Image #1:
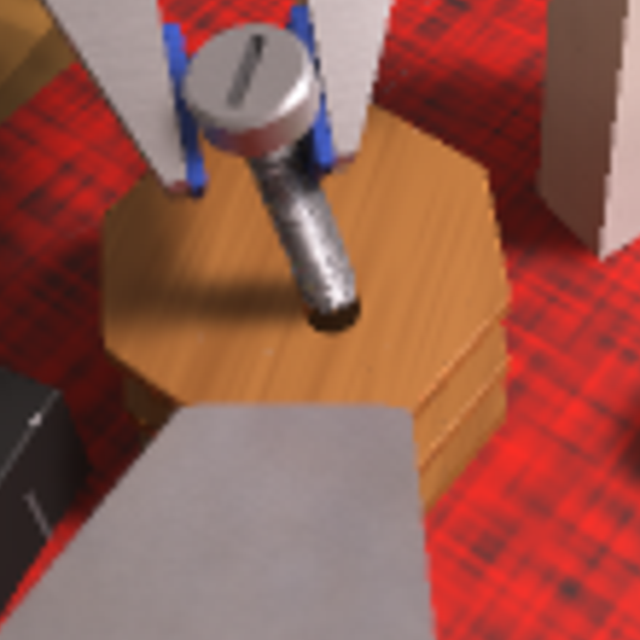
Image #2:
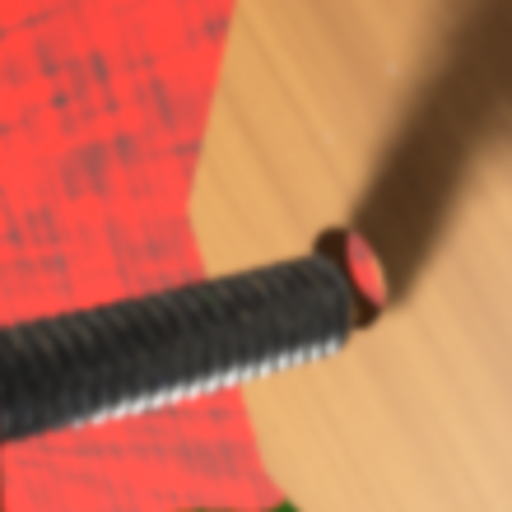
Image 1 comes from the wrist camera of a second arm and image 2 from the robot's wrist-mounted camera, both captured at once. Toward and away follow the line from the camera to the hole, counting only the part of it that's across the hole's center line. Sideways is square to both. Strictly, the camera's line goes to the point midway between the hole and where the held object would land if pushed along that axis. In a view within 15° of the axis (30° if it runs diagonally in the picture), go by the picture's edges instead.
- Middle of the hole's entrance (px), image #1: (332, 309)
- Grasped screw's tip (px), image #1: (329, 288)
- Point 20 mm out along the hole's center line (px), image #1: (321, 226)
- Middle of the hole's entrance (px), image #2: (346, 278)
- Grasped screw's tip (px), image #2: (322, 304)
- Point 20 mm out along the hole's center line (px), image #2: (129, 370)
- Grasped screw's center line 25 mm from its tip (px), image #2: (30, 378)
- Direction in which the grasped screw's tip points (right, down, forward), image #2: [0.86, -0.08, 0.51]
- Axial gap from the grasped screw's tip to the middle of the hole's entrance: 3.5 mm
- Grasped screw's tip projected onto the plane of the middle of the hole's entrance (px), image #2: (357, 288)
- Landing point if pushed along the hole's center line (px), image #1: (331, 301)

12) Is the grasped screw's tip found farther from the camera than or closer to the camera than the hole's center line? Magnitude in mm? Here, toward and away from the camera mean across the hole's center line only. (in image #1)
Farther, 1.3 mm

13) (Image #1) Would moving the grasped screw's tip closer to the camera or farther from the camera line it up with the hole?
Closer

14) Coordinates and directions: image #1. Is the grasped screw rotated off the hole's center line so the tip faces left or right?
Right

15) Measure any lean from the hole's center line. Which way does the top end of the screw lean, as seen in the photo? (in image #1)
Left

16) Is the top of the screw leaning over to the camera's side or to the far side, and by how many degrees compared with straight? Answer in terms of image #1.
To the camera's side, 3 degrees.

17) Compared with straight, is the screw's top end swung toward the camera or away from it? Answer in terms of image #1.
The top end is swung toward the camera.

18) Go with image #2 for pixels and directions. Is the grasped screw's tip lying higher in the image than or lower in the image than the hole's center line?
Lower
